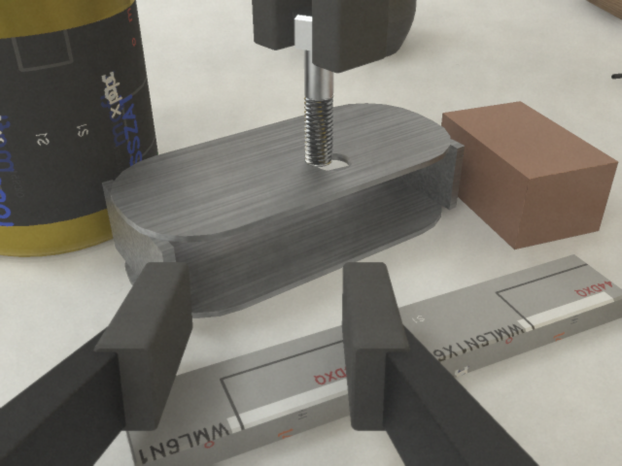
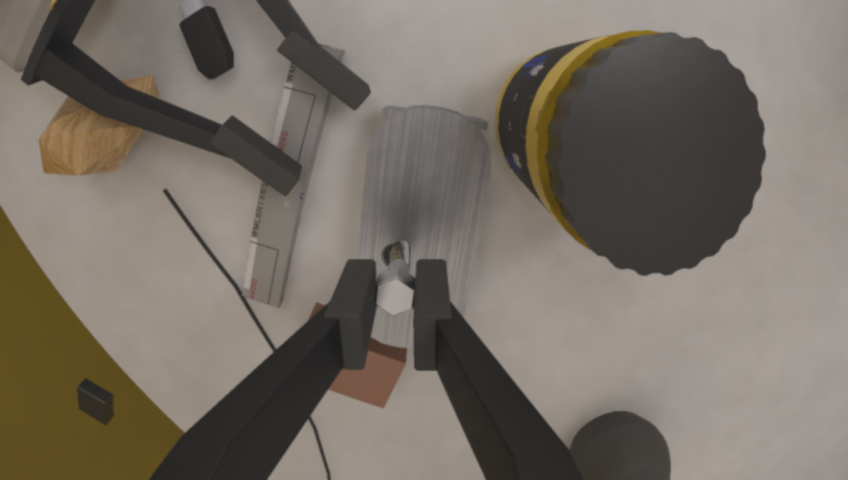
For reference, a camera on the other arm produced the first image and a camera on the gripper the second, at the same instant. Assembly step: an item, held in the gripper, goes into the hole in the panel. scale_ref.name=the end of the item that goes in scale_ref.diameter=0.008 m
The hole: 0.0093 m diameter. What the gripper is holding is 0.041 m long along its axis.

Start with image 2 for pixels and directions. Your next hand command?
Shift the item 0.24 cm left and 0.33 cm to the far side. Then guide it straight in.
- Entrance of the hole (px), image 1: (333, 161)
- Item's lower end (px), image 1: (318, 161)
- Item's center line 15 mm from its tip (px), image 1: (318, 110)
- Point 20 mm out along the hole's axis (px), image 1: (334, 93)
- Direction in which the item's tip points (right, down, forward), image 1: [0.00, 0.84, 0.55]
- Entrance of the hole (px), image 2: (394, 256)
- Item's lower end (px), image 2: (401, 249)
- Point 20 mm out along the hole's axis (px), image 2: (390, 277)
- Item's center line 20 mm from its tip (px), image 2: (398, 270)
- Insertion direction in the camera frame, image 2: [0.00, -0.34, 0.94]
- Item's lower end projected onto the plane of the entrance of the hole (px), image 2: (401, 249)
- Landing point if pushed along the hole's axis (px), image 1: (318, 161)

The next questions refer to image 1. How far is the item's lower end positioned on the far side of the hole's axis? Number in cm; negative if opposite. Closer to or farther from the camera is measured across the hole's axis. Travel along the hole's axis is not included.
0.02
